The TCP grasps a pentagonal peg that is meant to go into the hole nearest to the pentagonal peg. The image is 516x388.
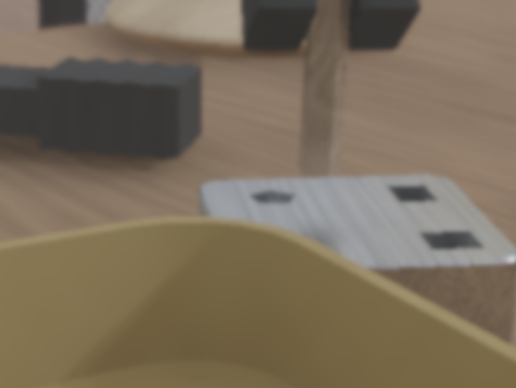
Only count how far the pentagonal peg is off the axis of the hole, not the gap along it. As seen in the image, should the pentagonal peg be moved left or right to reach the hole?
Left

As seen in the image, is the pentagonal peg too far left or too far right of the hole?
Too far right

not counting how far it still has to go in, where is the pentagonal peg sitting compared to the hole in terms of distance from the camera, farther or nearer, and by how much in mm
nearer, 3.6 mm
